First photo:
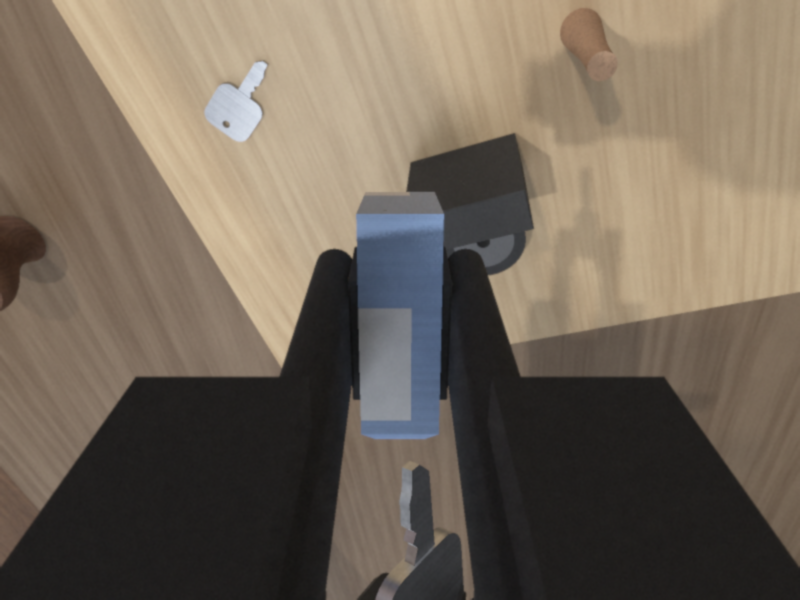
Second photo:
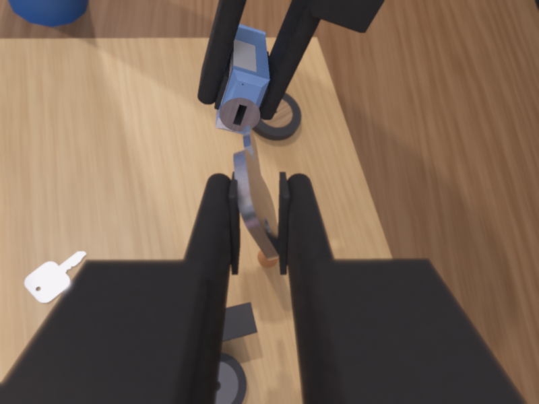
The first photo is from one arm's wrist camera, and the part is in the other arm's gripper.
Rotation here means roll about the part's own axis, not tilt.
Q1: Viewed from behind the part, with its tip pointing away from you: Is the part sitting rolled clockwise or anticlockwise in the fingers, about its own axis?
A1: Anticlockwise
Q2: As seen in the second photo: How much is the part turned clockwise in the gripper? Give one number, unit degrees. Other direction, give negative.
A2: -20
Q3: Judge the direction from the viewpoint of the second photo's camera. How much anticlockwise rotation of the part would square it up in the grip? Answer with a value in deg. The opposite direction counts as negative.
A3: -20
